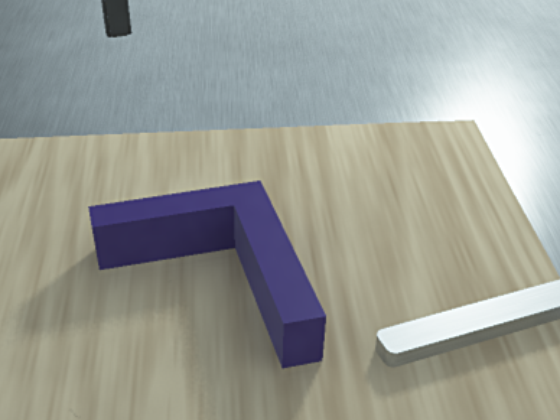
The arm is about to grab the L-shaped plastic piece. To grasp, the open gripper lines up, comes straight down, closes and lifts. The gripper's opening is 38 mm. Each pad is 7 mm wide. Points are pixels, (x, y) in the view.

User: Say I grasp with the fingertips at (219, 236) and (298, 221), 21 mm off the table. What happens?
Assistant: It's held firmly, and lifts cleanly.
